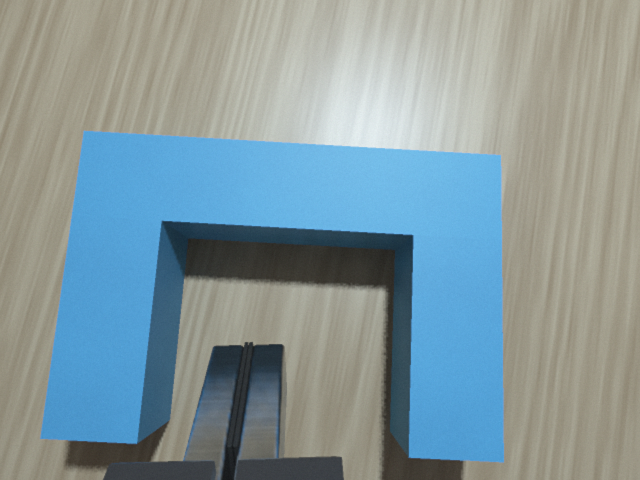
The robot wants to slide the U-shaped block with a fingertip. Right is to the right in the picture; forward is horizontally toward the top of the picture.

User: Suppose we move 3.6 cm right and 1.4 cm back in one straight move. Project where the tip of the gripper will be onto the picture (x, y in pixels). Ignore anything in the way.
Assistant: (398, 424)

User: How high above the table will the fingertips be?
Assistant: 1.4 cm

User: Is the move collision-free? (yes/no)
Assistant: no

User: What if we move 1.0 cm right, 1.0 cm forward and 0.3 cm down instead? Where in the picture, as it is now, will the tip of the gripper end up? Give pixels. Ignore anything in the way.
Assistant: (293, 325)
